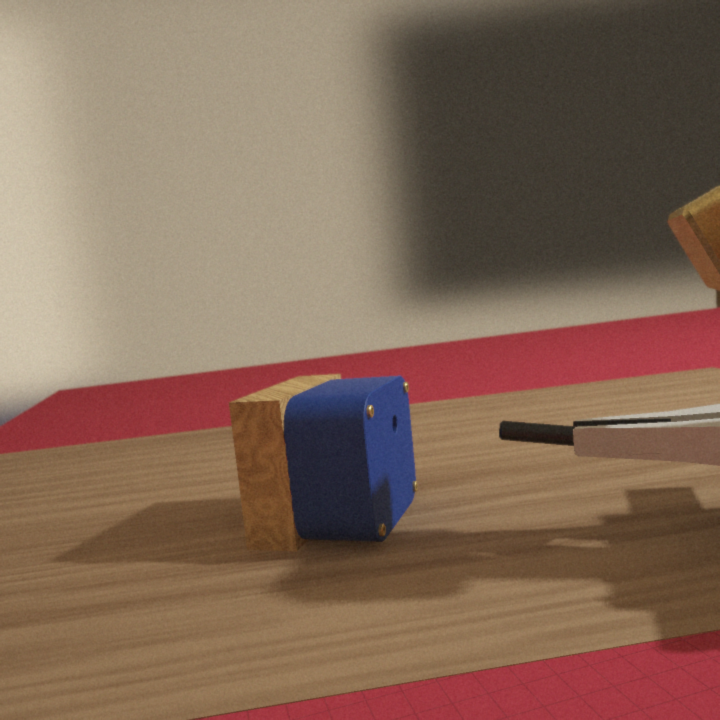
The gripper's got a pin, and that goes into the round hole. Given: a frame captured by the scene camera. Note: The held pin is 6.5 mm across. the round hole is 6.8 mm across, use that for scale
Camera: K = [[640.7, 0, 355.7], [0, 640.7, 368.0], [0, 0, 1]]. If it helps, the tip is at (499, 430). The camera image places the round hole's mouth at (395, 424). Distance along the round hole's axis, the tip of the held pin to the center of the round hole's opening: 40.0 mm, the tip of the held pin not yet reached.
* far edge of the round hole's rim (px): (397, 424)
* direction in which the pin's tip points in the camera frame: [-0.96, -0.06, 0.26]
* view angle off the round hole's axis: 73.9°
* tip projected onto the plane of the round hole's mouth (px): (385, 433)
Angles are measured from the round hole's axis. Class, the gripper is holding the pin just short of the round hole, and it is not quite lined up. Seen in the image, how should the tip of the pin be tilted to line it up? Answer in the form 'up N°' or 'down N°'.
down 6.3°
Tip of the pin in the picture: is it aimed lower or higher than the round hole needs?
higher
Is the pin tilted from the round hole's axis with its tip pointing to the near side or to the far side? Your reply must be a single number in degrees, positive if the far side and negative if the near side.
-4.9
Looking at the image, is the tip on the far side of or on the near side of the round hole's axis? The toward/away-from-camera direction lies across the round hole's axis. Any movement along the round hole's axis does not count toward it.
near side
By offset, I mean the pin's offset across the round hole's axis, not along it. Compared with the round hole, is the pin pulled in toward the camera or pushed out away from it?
Pulled in
